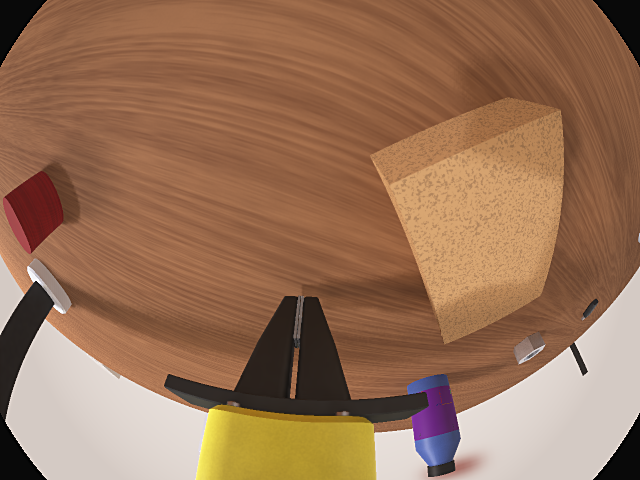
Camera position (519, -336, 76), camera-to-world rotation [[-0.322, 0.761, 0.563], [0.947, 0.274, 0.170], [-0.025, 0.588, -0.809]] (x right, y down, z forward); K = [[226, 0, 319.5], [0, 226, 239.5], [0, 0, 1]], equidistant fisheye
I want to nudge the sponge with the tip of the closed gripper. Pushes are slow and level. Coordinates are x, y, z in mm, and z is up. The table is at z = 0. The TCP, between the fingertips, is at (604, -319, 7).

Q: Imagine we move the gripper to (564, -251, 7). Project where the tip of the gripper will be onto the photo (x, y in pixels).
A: (458, 276)

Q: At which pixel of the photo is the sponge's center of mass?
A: (486, 241)

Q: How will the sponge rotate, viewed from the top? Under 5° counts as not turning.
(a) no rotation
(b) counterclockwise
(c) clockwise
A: b
